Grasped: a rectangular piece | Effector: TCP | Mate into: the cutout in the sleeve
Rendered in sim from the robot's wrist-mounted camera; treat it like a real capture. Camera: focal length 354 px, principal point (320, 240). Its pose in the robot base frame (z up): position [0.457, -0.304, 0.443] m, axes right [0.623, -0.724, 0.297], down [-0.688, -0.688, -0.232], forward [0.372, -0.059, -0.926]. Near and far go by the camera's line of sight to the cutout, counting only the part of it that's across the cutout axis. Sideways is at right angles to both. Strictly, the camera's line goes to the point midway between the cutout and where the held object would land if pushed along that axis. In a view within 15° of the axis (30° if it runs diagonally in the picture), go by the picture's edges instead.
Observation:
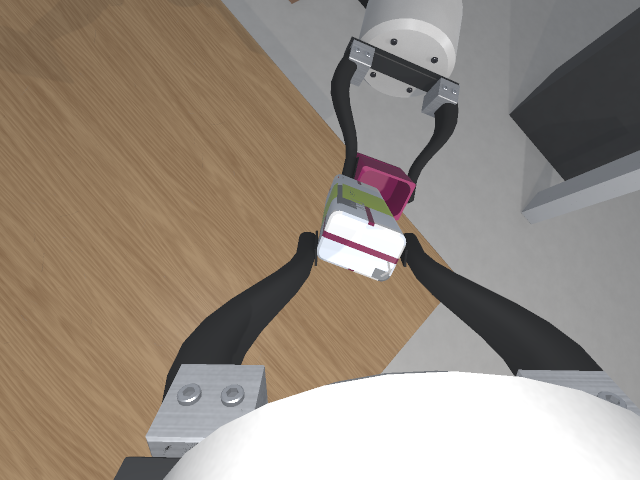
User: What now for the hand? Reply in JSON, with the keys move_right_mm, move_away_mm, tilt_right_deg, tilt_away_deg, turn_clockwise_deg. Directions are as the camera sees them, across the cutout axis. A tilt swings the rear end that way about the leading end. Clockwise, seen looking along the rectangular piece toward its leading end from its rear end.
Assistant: {"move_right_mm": 17.6, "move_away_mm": 9.9, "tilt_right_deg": 1, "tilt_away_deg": 11, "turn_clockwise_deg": 0}
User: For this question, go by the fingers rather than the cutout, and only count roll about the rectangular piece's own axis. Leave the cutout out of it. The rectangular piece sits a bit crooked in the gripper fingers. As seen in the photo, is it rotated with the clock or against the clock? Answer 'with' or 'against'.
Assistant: with
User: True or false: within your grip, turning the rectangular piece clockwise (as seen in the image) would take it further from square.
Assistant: True
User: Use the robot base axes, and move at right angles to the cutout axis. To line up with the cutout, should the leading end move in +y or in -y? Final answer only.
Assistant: -y
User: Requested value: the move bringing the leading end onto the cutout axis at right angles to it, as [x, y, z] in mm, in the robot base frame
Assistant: [13.1, -14.6, 4.9]
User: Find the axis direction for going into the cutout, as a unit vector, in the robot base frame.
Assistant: [0.61, 0.30, -0.73]
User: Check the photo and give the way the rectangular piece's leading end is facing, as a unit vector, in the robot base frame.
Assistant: [0.60, 0.12, -0.79]
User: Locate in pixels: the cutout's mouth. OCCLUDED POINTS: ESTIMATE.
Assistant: (381, 194)
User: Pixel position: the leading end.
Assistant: (352, 195)
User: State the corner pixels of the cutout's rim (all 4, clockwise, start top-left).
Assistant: (365, 167), (413, 185), (396, 218), (349, 203)
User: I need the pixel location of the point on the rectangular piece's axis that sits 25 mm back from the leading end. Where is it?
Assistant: (353, 204)
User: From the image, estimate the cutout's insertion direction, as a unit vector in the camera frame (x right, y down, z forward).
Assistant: [-0.05, -0.46, 0.89]
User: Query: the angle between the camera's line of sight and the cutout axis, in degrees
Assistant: 23.7
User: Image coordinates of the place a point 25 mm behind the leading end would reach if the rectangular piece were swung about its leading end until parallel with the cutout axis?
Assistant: (358, 210)
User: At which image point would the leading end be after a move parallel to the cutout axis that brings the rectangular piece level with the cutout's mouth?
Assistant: (351, 194)
